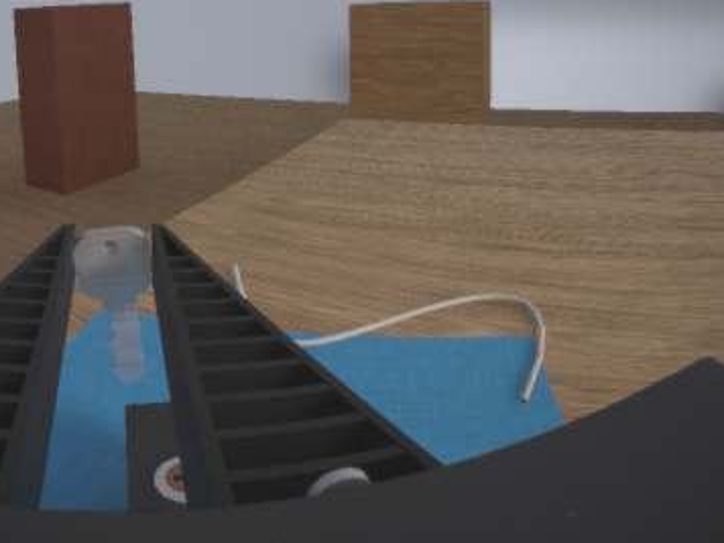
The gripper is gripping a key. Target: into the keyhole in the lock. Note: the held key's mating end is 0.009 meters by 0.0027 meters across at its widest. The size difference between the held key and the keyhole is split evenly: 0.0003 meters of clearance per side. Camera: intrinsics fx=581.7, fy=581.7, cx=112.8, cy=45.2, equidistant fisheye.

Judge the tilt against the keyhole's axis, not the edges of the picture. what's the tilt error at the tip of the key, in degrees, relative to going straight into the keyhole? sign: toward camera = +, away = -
-4°
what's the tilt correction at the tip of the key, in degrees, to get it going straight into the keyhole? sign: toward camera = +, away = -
+4°
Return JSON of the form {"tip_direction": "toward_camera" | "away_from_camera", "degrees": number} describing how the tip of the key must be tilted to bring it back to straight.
{"tip_direction": "toward_camera", "degrees": 4}
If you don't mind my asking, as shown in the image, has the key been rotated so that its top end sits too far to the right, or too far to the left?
Its top end sits 3° too far to the left.
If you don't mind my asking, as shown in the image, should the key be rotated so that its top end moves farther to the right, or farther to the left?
Its top end should move 3° farther to the right.
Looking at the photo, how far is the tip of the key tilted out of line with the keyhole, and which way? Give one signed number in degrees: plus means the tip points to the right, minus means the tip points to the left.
3°
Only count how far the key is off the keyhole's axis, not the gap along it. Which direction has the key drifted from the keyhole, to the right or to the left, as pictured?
It has drifted to the left.
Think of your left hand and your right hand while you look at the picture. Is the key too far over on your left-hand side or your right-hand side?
It's too far over on the left-hand side.
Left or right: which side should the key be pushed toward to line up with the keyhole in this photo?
right
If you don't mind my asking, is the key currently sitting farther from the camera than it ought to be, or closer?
closer
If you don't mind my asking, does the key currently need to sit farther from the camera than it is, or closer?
farther
